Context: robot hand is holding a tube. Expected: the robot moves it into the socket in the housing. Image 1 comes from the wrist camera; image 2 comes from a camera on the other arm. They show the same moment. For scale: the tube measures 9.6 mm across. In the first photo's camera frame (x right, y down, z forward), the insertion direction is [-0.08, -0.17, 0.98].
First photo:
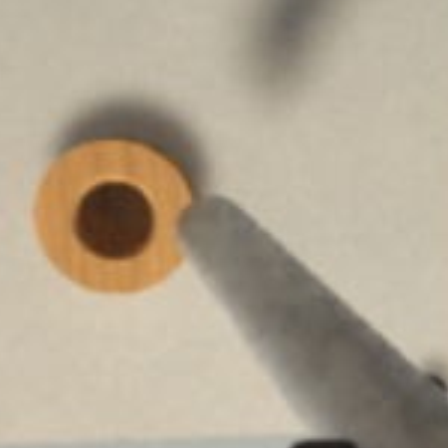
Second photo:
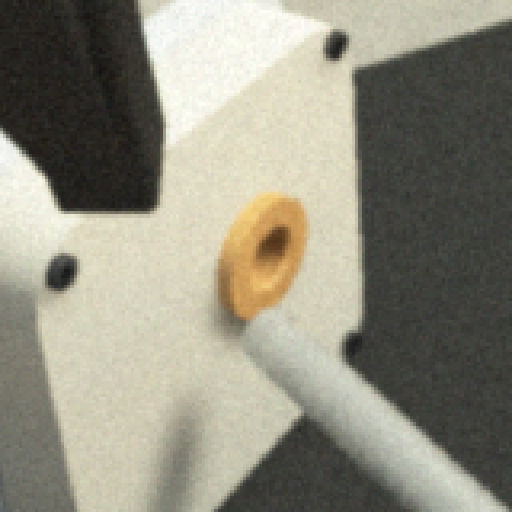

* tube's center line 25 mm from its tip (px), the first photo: (245, 269)
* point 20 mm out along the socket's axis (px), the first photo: (71, 247)
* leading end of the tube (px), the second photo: (266, 332)
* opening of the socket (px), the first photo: (114, 218)
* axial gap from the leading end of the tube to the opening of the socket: 10.0 mm
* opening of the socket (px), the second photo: (271, 259)
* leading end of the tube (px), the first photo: (212, 230)
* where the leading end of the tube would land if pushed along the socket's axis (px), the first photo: (225, 217)
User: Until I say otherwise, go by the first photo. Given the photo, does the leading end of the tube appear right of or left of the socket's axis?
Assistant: right
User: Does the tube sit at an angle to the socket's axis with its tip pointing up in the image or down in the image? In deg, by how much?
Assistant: 0°
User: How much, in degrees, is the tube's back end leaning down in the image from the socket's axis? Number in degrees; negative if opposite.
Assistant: 0
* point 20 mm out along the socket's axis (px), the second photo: (370, 300)
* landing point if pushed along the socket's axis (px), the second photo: (216, 310)
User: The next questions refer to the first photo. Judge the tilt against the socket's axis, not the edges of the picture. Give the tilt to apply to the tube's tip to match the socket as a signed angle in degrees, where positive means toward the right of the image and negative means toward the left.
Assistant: +19°
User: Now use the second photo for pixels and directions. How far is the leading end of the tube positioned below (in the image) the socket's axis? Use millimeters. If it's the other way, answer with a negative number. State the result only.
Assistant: 11.4
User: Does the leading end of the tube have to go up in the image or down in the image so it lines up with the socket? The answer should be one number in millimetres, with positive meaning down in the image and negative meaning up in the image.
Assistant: -11.4
